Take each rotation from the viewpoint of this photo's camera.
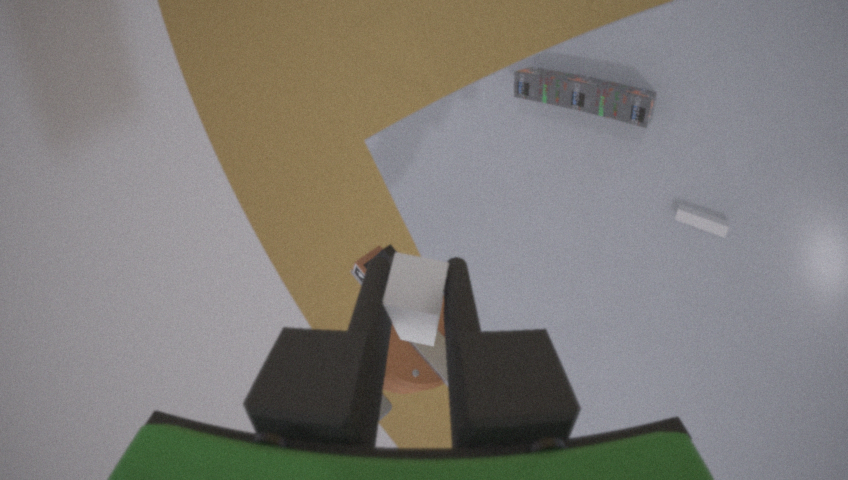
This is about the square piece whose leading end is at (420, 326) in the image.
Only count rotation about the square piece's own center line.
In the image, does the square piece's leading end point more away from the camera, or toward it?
away

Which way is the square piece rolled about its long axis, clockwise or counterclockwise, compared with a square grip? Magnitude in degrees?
clockwise, 12°
